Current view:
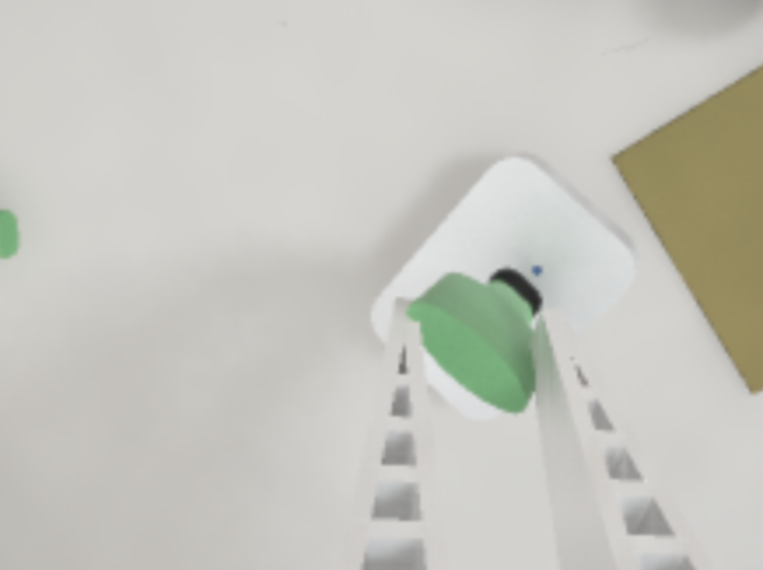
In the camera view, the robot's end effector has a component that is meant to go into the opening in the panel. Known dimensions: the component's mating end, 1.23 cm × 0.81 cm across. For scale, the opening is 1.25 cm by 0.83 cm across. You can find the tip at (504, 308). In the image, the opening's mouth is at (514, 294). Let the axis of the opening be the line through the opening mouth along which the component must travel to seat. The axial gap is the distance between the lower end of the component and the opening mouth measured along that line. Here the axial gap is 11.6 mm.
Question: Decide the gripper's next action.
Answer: It's lined up and straight, so slide it straight in.
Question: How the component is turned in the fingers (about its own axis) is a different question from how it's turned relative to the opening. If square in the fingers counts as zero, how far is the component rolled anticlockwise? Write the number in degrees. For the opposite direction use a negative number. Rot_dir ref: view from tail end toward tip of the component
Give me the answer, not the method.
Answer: -34
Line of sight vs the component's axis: 17°
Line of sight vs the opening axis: 16°
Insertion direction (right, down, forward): [0.32, -0.28, 0.90]
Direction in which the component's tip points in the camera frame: [0.32, -0.28, 0.90]
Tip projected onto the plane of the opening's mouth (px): (514, 294)
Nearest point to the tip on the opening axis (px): (504, 307)
